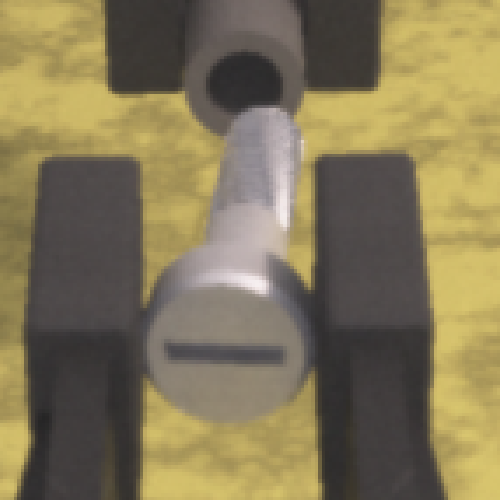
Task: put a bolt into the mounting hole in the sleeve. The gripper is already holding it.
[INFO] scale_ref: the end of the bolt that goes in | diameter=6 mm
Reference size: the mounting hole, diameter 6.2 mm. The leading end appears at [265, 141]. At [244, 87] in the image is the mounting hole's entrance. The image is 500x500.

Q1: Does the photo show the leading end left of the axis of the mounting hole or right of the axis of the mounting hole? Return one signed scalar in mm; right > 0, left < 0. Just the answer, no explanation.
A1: 1.4
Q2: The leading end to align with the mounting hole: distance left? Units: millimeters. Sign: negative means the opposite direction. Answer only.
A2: 1.4
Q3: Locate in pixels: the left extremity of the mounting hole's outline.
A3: [205, 88]
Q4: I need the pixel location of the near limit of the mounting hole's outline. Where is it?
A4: [243, 51]
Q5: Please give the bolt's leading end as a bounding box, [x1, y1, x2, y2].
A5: [227, 106, 302, 176]
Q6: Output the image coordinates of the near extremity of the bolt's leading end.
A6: [264, 106]
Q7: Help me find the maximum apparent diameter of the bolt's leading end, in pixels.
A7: 76
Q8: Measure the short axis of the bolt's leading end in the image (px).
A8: 69
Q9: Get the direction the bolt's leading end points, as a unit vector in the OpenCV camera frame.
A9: [0.08, -0.40, 0.91]
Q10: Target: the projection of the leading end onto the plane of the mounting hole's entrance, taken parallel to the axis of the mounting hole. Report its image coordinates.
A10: [262, 86]
